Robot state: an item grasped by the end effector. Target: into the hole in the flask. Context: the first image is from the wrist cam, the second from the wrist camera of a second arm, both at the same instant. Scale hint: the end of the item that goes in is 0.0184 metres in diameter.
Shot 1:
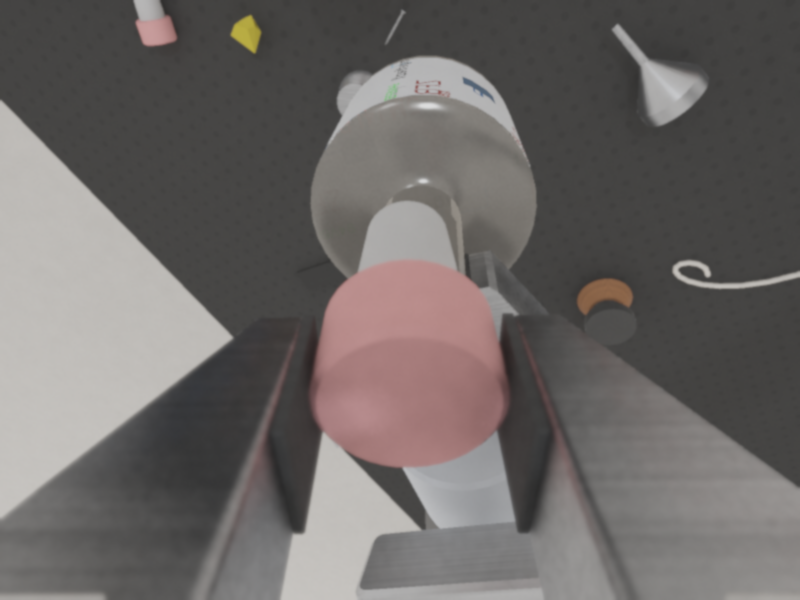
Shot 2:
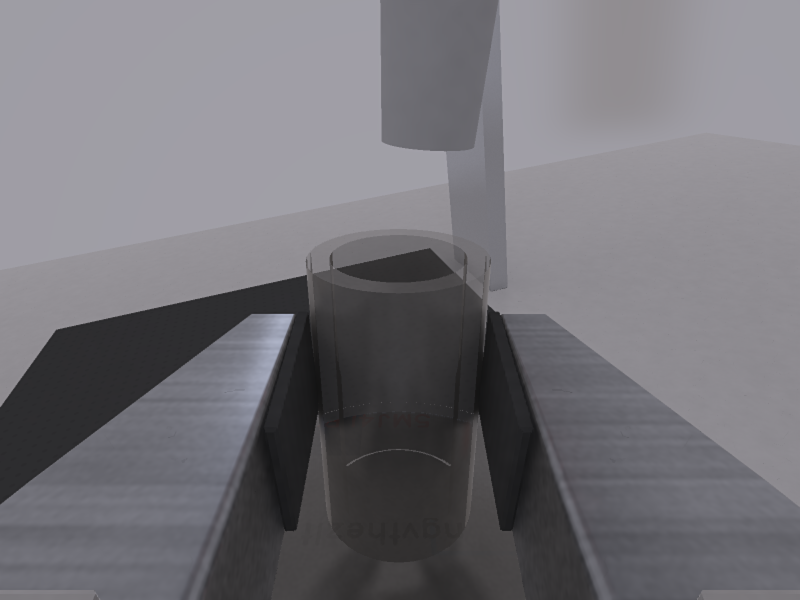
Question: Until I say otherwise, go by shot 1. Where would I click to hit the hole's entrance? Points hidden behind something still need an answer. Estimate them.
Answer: [416, 306]

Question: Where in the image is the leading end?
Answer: [407, 238]

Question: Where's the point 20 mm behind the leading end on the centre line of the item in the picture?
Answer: [407, 294]

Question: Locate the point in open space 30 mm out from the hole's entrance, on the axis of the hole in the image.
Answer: [410, 394]

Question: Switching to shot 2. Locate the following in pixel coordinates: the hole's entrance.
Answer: [398, 255]

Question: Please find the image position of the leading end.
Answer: [427, 143]

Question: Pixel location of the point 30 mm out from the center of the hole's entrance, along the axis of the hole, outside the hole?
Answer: [398, 6]

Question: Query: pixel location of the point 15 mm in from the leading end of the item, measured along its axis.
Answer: [435, 46]

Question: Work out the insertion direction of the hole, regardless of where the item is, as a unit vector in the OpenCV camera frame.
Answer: [0.00, 0.90, 0.43]

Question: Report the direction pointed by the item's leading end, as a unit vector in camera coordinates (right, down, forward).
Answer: [-0.06, 0.90, 0.44]

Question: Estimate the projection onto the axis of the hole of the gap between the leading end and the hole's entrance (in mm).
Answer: 11.7

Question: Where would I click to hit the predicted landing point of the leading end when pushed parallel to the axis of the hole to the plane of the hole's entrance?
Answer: [426, 209]

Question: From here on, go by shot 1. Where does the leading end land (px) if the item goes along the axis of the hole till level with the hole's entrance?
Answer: [409, 212]

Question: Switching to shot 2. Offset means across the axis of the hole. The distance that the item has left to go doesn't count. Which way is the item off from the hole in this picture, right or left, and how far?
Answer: Right, 4.3 mm

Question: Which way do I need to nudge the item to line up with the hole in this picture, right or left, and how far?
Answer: Left, 4.3 mm

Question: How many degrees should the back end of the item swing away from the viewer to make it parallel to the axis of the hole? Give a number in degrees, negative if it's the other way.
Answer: 0

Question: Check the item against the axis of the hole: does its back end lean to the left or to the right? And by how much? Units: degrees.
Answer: 3° right

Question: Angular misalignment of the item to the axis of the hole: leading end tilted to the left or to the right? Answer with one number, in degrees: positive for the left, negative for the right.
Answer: +3

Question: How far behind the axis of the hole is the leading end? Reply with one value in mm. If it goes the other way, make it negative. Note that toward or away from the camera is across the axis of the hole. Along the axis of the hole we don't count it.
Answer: +25.2

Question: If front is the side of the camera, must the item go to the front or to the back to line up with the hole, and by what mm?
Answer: To the front, 25.2 mm.

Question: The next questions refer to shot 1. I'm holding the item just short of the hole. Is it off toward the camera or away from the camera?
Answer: It's off toward the camera.

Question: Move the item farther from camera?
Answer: Yes
